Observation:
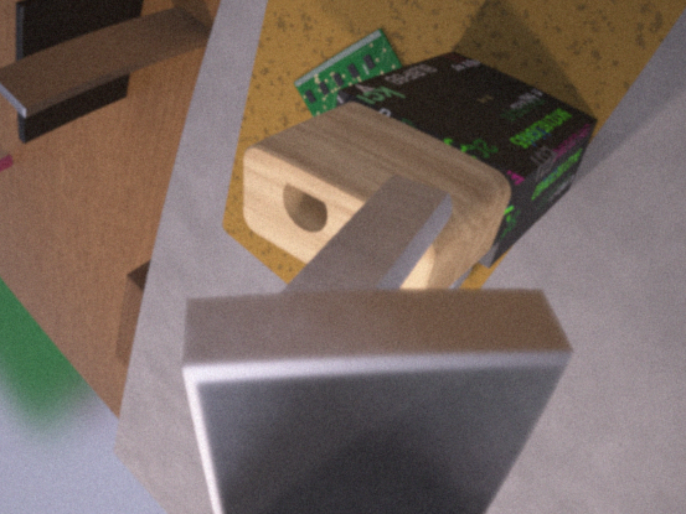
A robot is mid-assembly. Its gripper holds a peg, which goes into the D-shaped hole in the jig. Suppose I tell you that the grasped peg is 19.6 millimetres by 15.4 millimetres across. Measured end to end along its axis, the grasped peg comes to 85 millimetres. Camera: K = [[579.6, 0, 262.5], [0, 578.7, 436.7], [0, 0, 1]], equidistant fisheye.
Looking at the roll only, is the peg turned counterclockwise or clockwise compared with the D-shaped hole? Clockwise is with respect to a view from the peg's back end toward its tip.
counterclockwise
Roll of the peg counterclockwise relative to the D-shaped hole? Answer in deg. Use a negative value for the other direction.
5
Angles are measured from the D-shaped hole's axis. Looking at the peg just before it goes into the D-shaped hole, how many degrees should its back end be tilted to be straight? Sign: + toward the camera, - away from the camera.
-6°
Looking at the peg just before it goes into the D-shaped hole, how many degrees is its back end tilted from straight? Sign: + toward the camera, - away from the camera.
+6°
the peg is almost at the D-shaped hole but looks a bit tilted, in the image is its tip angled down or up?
its tip is angled up.
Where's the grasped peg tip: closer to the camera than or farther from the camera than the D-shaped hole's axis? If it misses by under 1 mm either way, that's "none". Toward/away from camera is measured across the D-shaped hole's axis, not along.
closer
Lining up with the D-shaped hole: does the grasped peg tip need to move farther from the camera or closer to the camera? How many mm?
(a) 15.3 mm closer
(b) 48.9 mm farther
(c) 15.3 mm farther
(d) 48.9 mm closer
b
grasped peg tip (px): [418, 200]
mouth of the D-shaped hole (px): [304, 206]
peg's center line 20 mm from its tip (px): [389, 234]
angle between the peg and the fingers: 35°
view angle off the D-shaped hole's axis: 49°
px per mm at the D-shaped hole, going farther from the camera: 1.9
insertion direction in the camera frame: [0.68, -0.61, 0.40]
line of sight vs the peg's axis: 35°
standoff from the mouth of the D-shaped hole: 6.3 mm
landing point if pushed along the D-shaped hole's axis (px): [429, 192]
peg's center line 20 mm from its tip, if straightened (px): [376, 228]
